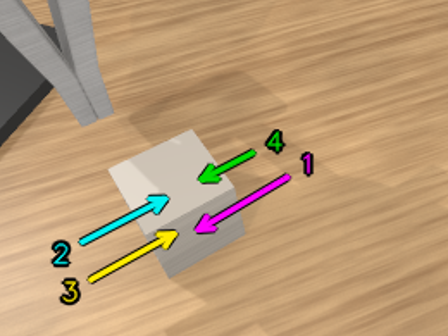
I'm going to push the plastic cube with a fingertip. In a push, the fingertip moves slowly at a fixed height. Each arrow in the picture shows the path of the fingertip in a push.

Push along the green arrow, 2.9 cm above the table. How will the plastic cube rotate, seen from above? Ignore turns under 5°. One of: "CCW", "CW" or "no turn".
no turn
